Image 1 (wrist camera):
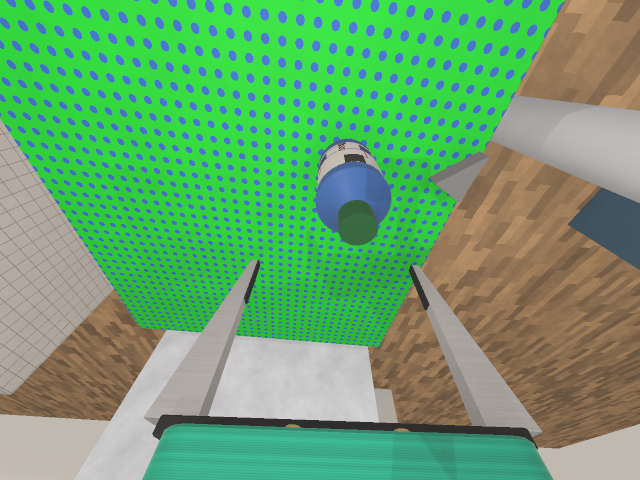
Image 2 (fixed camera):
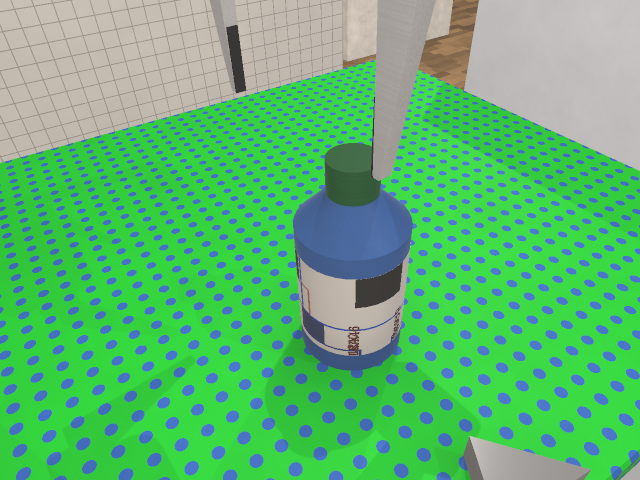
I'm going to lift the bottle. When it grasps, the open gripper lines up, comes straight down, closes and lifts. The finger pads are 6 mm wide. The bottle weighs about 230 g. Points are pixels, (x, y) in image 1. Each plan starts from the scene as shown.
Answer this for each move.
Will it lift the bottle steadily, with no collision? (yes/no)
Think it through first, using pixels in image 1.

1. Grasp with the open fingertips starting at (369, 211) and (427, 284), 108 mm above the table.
Way in: a finger hits the bottle at (369, 228).
Answer: no

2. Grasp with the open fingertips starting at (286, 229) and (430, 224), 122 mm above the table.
Way in: clear.
The fingers overlap it by 7 mm from their tips.
Width at the pads: 27 mm
Once gripped, the pads press on it head-on.
Weight: about 230 g
Center of mass: (349, 186), 2 mm horizontally from the middle of where it's gripped
The pads can hold that.
Answer: yes

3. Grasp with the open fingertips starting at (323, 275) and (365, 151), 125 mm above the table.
Way in: clear.
The fingers overlap it by 4 mm from their tips.
They meet a corner or a slope.
That's too steep for friction to hold.
Answer: no
